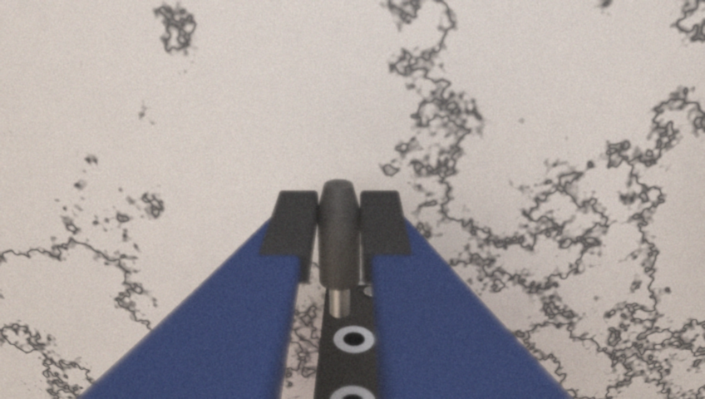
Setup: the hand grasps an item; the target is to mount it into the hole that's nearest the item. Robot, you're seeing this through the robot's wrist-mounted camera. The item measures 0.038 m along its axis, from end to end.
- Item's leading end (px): [340, 313]
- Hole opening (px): [354, 339]
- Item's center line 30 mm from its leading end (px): [338, 213]
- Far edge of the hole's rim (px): [354, 331]
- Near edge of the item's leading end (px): [339, 318]
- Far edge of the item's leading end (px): [340, 309]
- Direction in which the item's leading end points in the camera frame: [0.00, 0.92, 0.40]
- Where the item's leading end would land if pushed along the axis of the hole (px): [339, 341]
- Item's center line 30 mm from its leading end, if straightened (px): [341, 213]
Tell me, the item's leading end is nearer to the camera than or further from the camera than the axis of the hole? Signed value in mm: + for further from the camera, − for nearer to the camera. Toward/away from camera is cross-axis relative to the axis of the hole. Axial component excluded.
-1.3
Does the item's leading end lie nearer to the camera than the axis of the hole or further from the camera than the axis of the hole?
Nearer
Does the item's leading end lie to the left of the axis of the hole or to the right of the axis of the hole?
Left
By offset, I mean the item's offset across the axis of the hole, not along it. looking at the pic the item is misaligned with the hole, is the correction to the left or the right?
to the right
